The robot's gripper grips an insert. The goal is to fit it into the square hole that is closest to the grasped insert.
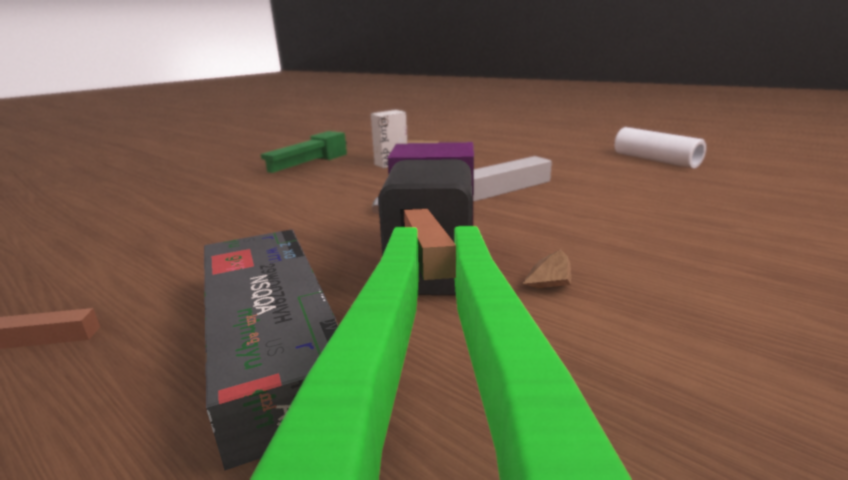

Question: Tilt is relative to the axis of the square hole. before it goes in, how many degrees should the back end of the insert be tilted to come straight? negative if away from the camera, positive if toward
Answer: -13°
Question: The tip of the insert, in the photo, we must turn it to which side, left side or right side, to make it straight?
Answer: right
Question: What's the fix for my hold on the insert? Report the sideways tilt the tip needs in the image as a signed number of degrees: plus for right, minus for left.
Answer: 9°
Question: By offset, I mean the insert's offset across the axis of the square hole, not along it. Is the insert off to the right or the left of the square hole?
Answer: It's off to the right.
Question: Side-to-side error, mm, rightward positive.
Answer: 2 mm
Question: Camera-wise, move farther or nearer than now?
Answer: Farther
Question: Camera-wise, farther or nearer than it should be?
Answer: Nearer
